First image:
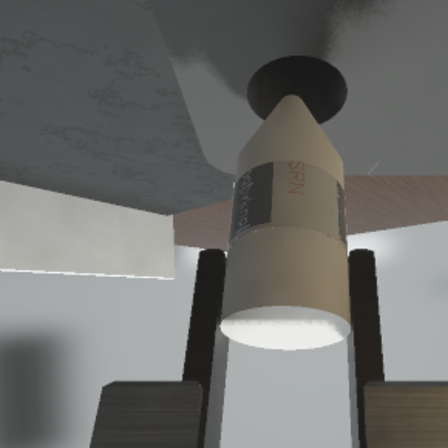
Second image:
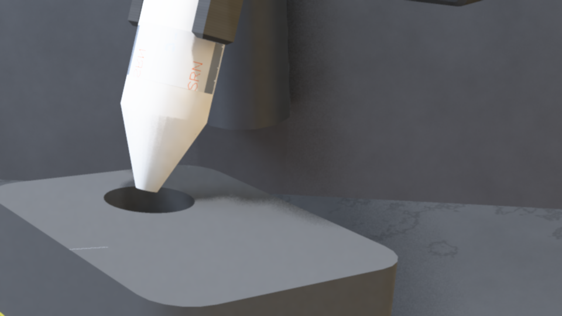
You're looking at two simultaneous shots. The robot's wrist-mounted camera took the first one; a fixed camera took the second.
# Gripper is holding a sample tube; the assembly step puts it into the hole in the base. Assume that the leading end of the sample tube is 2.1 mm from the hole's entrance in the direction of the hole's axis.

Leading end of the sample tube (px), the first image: (291, 106)
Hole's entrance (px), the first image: (297, 97)
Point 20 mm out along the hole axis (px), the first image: (301, 179)
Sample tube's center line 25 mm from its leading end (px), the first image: (289, 195)
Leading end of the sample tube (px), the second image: (146, 189)
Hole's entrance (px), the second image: (149, 199)
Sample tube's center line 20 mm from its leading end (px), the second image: (164, 111)
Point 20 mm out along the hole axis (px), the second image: (153, 121)
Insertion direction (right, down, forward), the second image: [-0.08, 0.96, 0.25]
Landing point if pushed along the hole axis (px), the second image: (146, 197)
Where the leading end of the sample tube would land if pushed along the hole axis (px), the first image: (291, 97)

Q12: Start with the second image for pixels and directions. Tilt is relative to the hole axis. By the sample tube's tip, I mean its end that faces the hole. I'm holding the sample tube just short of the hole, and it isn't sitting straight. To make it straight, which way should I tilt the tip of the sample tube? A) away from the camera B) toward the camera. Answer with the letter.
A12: A

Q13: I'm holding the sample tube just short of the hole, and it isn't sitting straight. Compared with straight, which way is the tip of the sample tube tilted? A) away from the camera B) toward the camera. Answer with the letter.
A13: B

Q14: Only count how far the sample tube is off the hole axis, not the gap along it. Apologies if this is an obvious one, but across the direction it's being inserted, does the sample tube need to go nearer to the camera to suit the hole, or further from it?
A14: nearer

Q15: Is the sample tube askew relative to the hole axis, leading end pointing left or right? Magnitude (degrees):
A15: Left, 10°

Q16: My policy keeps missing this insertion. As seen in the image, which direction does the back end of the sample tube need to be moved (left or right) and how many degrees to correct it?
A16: Left, 10 degrees

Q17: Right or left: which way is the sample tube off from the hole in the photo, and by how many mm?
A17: Left, 0.8 mm

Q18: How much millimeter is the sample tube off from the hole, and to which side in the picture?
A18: 0.8 mm to the left
